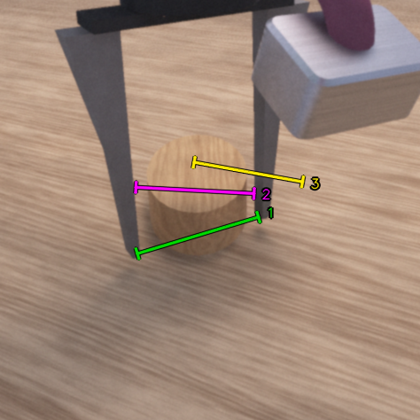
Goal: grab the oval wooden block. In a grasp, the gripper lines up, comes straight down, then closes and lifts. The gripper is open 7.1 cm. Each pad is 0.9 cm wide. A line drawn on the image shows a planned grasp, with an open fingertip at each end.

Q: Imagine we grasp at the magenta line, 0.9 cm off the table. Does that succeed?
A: Yes
